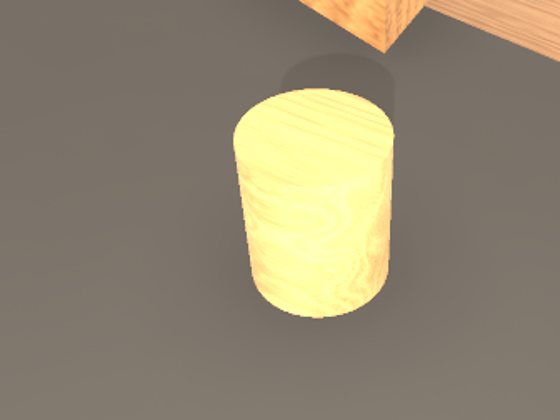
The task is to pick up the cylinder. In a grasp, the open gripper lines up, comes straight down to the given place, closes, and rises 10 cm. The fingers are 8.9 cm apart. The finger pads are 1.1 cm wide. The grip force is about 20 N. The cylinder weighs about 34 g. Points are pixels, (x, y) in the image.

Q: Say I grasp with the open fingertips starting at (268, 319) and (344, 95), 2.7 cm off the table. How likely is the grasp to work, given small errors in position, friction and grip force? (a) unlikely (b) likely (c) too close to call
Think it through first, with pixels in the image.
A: Way in: clear.
The fingers overlap it by 2.0 cm from their tips.
Width at the pads: 3.8 cm
Once gripped, the pads press on it head-on.
Weight: about 34 g
Center of mass: (317, 204), 0.1 cm horizontally from the middle of where it's gripped
The pads can hold that.
Answer: b
